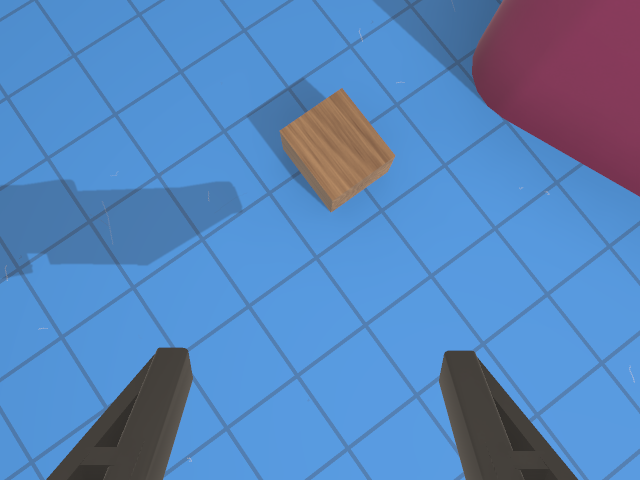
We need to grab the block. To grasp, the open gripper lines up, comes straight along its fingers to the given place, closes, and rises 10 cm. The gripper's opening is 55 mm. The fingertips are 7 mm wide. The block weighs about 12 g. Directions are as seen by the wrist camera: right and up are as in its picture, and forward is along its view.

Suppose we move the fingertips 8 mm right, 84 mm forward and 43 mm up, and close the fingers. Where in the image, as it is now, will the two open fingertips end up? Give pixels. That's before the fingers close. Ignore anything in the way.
[267, 200] and [406, 202]

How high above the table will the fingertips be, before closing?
9 mm

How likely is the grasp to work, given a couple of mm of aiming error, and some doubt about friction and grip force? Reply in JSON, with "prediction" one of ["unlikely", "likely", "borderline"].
{"prediction": "unlikely"}

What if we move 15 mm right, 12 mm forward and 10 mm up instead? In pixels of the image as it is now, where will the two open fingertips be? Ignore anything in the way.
[263, 311] and [488, 314]

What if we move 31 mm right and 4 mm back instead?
[331, 368] and [590, 370]

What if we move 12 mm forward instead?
[204, 351] and [428, 353]
